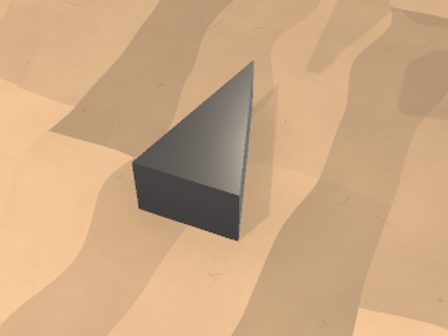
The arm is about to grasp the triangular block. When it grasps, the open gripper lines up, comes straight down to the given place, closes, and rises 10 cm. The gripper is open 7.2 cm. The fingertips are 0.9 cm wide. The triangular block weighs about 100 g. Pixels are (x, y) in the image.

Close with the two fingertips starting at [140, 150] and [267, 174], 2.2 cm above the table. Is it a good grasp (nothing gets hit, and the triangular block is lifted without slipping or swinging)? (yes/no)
yes
